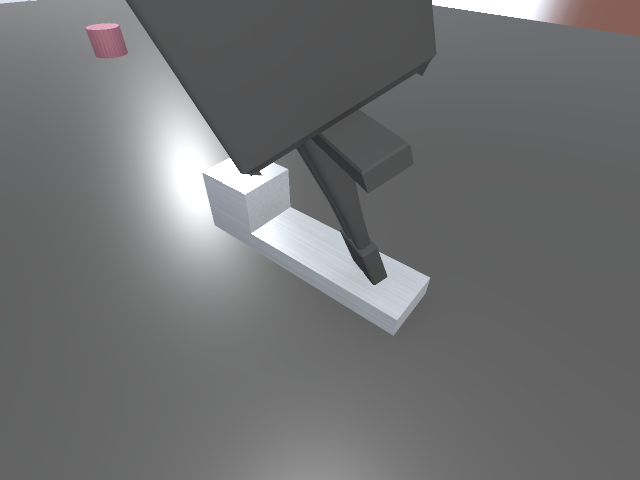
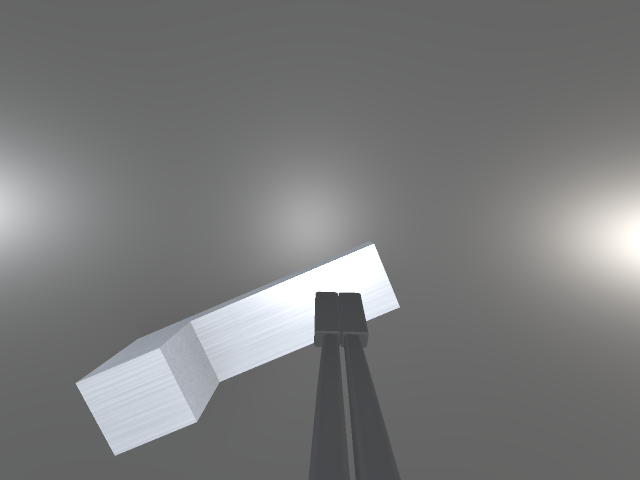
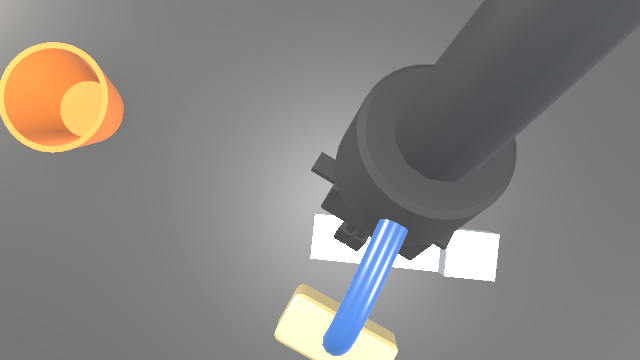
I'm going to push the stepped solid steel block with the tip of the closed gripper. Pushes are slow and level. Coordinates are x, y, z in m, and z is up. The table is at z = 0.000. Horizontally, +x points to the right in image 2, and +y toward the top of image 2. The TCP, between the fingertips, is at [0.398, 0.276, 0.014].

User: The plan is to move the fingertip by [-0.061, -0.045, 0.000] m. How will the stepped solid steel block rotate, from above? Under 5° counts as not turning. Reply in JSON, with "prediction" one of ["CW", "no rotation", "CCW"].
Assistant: {"prediction": "CW"}

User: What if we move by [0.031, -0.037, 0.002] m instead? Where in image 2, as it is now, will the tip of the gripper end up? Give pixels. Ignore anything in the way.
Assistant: [410, 384]
